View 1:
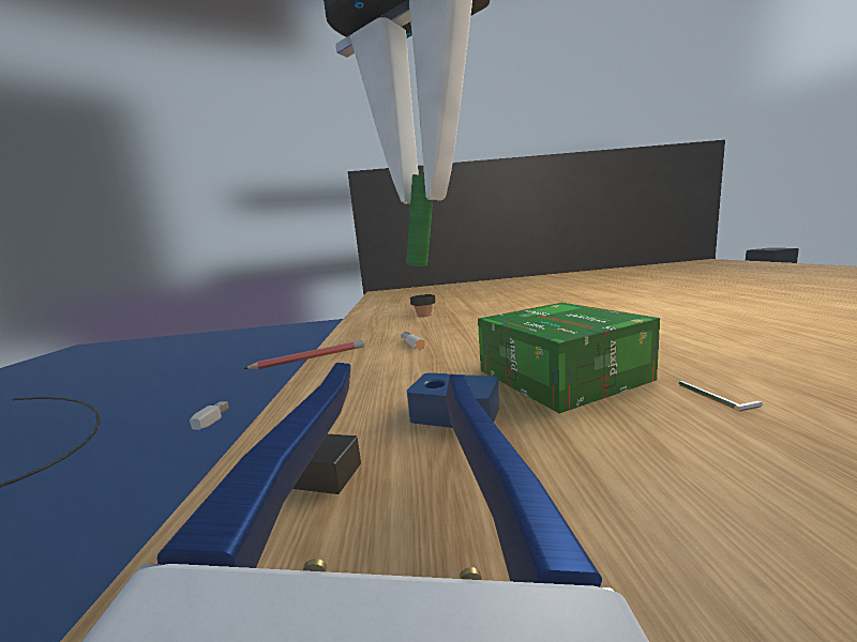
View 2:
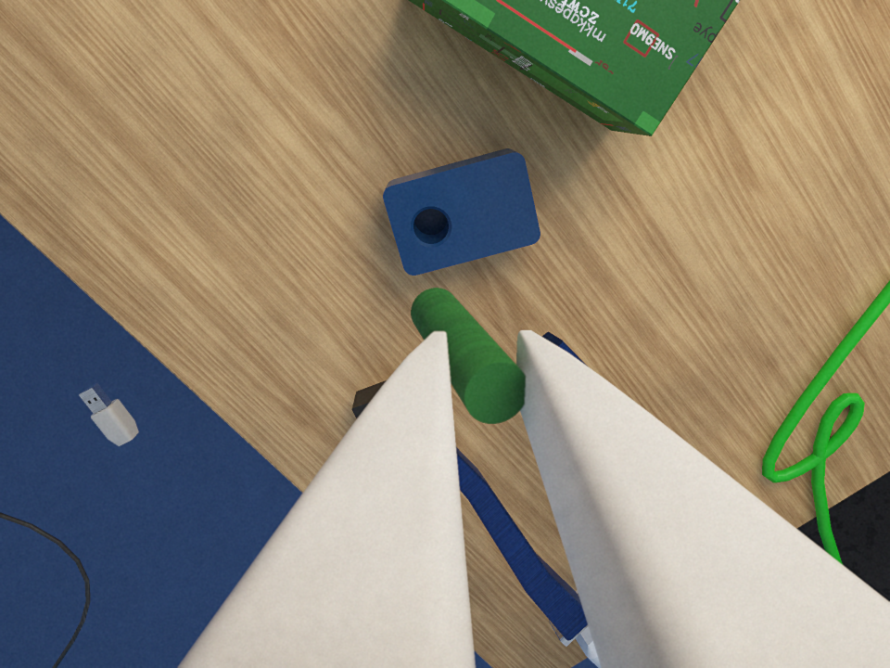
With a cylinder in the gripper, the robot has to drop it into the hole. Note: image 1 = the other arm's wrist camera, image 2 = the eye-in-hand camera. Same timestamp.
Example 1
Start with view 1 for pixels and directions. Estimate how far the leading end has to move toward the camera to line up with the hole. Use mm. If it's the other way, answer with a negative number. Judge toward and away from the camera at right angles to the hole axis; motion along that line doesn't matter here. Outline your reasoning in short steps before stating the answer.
Leading end at [416, 263], hole at [434, 383]
Gap along the axis ≈ 91.2 mm
Pushed straight in, it lands at [428, 387]
Its miss has a component of 3.3 px toward the camera
Scale that way ≈ 0.52 px/mm
Offset = 3.3 / 0.52 = 6.3 mm
Final answer: -6.3
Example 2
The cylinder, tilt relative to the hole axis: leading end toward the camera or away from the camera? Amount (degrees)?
8° away
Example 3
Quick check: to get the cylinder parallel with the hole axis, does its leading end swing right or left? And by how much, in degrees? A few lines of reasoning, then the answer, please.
Leading end at [416, 263]
50 mm back along its center line: [422, 186]
If it were straight, that would be at [409, 187]
The difference has a component of 13.2 px right
At about 1.55 px/mm, that's 13.2 / 1.55 = 8.5 mm
Its tail end leans asin(8.5 / 50) = 10° that way, so its leading end points left
Final answer: 10° right
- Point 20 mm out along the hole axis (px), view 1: [432, 358]
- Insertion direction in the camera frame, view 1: [0.09, 0.97, 0.22]
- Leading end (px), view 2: [434, 311]
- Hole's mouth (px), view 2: [431, 227]
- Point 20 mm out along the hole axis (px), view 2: [431, 236]
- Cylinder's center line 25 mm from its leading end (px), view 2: [457, 341]
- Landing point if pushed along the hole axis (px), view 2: [431, 244]
